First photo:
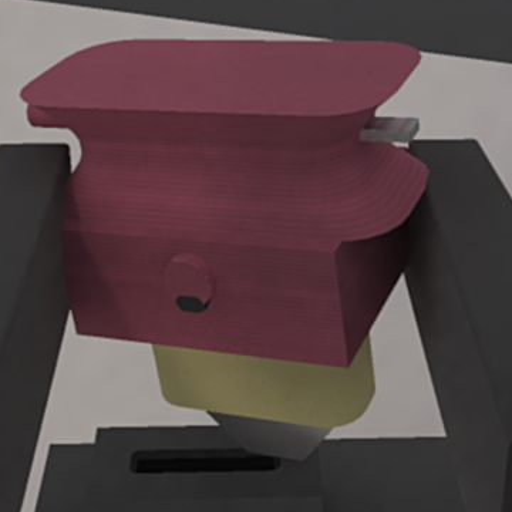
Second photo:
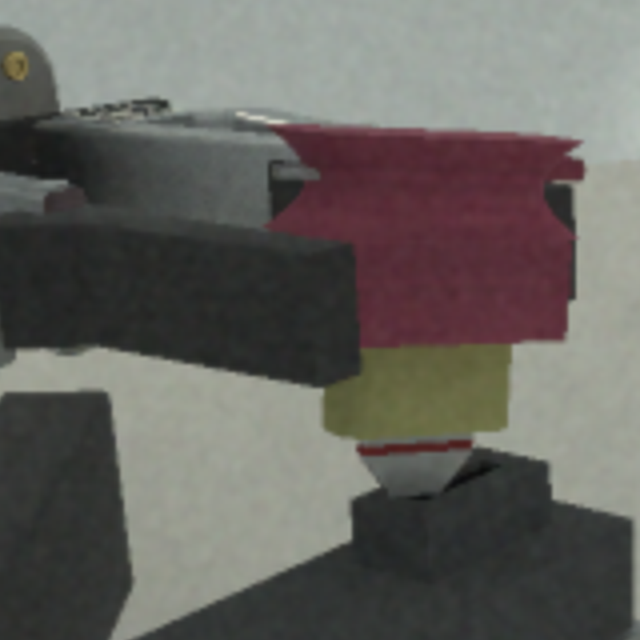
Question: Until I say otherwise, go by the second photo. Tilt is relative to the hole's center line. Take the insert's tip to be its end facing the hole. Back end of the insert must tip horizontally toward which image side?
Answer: Left

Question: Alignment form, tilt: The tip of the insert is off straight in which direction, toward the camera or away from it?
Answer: The tip is off straight by 5.7° toward the camera.

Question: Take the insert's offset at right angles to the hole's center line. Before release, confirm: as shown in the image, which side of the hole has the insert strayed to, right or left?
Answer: Left

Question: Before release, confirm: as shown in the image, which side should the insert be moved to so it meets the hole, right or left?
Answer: Right

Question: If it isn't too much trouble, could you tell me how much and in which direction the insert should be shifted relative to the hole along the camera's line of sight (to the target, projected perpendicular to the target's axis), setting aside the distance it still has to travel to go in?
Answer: 6.8 mm away from the camera

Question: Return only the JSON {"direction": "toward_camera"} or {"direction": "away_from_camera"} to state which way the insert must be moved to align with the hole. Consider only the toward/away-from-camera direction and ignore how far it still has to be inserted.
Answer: {"direction": "away_from_camera"}
